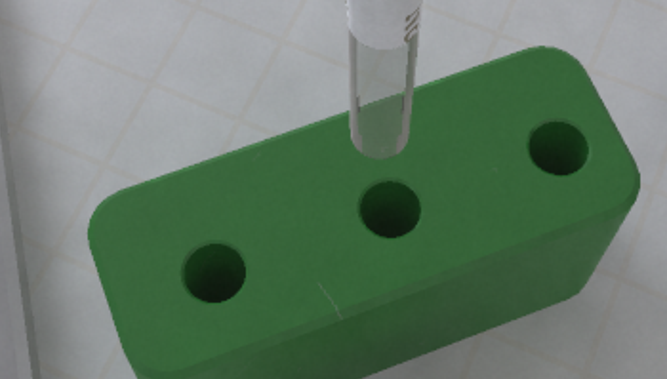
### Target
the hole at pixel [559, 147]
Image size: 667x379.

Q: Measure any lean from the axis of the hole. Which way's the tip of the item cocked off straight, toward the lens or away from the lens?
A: Away
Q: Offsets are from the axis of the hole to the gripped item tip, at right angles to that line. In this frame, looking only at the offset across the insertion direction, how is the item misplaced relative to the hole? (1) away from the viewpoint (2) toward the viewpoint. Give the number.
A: 2
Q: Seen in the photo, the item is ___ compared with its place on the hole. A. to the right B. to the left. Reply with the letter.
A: B
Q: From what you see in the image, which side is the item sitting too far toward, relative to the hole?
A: The left
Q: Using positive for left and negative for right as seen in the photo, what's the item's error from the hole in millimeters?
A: +27.4 mm
